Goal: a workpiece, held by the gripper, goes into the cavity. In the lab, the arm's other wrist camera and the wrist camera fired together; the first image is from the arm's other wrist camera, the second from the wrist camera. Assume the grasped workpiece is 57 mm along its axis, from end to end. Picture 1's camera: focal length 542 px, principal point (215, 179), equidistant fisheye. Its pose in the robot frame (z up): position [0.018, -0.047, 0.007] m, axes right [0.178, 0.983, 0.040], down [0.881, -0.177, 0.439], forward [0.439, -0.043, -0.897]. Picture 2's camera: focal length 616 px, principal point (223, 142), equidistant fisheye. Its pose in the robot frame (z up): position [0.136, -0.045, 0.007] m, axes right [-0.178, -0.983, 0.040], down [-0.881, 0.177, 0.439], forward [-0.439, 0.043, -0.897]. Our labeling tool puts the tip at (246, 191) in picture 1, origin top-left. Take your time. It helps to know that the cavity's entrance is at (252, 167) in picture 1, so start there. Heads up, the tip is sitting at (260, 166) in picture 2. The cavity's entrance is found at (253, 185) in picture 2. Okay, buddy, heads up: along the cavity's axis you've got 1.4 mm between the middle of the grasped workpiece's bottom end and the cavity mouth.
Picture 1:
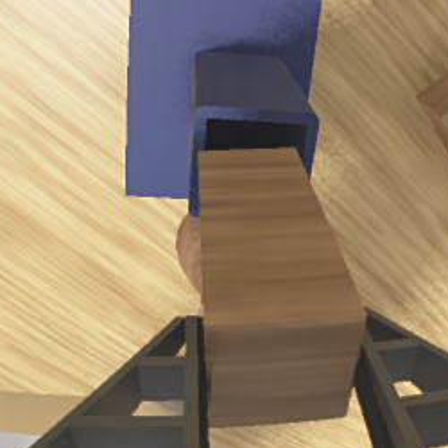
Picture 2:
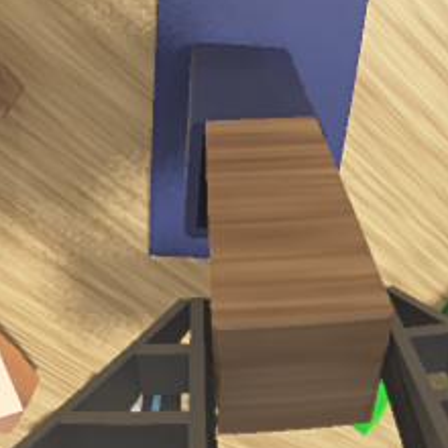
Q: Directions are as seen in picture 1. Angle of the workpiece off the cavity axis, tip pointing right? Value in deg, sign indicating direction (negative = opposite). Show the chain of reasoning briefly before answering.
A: Tip at (246, 191)
50 mm back along its center line: (276, 344)
If it were straight, that would be at (276, 344)
The difference has a component of 0.3 px right
At about 6.67 px/mm, that's 0.3 / 6.67 = 0.0 mm
Its tail end leans asin(0.0 / 50) = 0° that way
Answer: 0
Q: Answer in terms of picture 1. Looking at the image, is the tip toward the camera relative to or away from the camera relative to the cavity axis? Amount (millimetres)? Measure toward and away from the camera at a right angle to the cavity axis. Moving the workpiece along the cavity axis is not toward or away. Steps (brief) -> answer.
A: Picture 1: tip at (246, 191), cavity at (252, 167)
Picture 2: tip at (260, 166), cavity at (253, 185)
Let g be the gap along the axis, d the offset away from picture 1's camera, and s the offset to the right in picture 1
s ≈ -2.4 mm
In picture 1 it looks 5.0 mm out along the axis: 0.43 g + 0.9 d + 0.02 s = 5.0
In picture 2 it looks -3.7 mm out along the axis: 0.51 g - 0.86 d + 0.05 s = -3.7
Solving: g = 1.4 mm, d = 5.0 mm
Answer: 5.0 mm away
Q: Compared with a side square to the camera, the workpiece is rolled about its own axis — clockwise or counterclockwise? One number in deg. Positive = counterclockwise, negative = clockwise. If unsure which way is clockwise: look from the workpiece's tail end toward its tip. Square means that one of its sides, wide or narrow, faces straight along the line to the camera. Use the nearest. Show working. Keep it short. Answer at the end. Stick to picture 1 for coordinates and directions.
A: Across its tip, its midline runs from (202, 193) to (290, 189)
Square to the camera, that would run from (203, 200) to (290, 182)
So it's rolled about 10° clockwise
Answer: -10
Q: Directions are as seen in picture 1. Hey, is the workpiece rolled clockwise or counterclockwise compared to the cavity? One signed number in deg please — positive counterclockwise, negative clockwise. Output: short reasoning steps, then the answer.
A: Across its tip, its midline runs from (202, 193) to (290, 189)
Matched to the cavity, that would run from (202, 189) to (290, 193)
So it's rolled about 6° counterclockwise
Answer: 6
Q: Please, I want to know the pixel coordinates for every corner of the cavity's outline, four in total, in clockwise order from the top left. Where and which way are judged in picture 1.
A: (206, 117), (307, 124), (293, 212), (199, 208)
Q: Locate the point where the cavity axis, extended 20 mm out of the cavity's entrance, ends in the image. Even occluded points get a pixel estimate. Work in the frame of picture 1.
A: (262, 211)
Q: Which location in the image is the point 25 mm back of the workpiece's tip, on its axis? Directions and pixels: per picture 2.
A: (273, 237)
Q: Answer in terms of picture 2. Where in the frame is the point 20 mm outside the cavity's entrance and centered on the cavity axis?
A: (262, 241)
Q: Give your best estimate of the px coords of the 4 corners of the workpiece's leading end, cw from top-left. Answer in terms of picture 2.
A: (208, 122), (311, 118), (307, 206), (212, 210)
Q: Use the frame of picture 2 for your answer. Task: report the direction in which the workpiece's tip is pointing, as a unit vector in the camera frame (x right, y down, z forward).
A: [-0.04, -0.44, 0.90]
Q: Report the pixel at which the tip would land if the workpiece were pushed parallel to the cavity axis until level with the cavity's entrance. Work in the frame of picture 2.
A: (259, 162)
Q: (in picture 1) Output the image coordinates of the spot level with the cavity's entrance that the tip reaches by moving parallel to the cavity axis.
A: (246, 188)
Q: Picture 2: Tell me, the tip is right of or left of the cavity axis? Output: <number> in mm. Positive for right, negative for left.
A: 2.2
